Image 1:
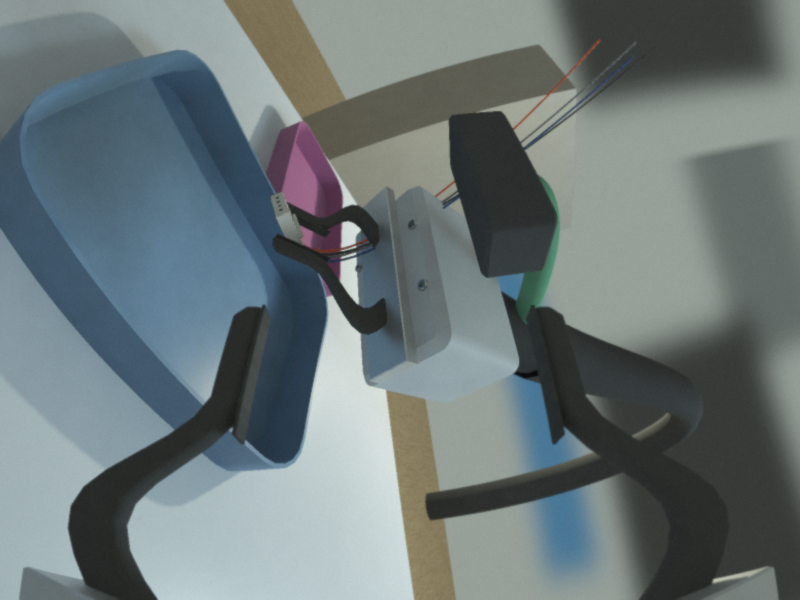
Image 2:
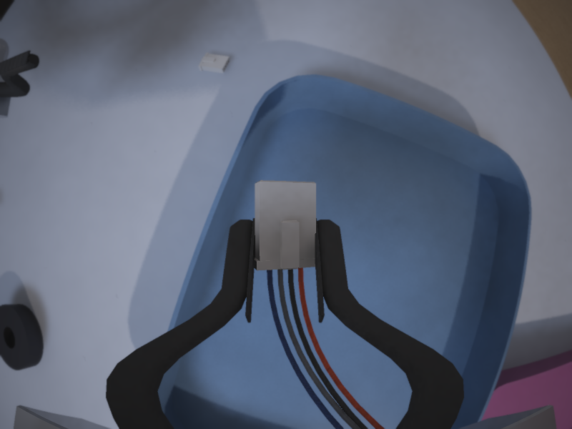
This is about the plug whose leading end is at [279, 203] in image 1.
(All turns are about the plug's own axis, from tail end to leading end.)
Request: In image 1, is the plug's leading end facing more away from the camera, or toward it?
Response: toward

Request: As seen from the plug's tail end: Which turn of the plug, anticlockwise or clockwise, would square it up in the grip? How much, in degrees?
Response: 17° anticlockwise

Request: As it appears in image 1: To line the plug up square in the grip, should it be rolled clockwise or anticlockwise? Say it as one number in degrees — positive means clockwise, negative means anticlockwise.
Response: 17

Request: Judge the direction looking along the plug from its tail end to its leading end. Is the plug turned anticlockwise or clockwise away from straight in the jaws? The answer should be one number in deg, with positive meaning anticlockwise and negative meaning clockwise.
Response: -17
